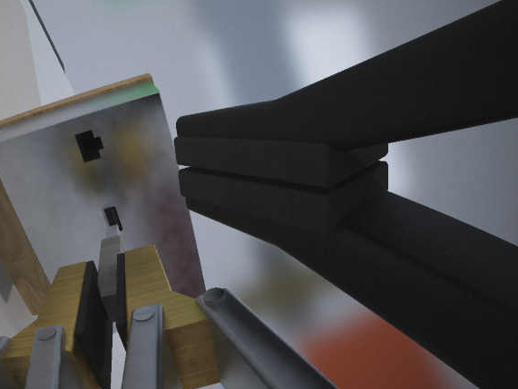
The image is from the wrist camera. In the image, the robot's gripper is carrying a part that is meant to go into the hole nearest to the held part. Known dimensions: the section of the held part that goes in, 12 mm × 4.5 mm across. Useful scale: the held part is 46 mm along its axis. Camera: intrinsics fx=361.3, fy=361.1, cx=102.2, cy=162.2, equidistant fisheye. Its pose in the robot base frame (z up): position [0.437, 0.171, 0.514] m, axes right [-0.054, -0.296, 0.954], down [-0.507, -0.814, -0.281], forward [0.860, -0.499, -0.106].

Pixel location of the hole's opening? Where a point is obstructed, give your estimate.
(113, 219)
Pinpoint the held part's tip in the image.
(116, 238)
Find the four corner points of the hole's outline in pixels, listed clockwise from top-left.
(103, 209), (114, 205), (123, 230), (112, 233)
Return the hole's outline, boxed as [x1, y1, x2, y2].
[103, 205, 123, 233]
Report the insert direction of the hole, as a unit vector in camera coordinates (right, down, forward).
[0.00, -0.36, 0.93]
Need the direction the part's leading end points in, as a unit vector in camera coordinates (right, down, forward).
[0.05, -0.24, 0.97]
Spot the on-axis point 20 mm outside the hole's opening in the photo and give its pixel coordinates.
(115, 246)
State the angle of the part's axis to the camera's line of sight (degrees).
26 deg
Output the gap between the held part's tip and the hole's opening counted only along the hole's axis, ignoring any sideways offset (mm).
9.1 mm
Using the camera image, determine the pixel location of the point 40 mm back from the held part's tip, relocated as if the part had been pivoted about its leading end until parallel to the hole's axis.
(120, 308)
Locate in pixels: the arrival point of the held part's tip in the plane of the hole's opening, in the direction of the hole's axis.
(115, 226)
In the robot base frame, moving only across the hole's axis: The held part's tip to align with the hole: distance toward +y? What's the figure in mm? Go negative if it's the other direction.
3.5
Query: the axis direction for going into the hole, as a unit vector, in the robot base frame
[0.99, -0.17, 0.00]
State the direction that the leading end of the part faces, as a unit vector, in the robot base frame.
[0.95, -0.30, 0.01]
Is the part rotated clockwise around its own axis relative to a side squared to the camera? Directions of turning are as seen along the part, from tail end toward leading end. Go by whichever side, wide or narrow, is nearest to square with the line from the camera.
no
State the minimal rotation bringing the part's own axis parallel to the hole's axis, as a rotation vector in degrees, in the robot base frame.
[0, 0, 8]
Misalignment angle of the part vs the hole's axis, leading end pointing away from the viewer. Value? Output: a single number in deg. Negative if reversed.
7
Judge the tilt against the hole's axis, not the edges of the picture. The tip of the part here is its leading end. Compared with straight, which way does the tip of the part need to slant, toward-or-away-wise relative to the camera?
Toward the camera
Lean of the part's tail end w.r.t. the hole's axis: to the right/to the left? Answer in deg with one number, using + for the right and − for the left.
-2
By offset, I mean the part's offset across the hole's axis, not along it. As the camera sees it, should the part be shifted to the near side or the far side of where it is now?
the near side
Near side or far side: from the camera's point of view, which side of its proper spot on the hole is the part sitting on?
Far side
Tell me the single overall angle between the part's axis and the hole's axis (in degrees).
8 deg
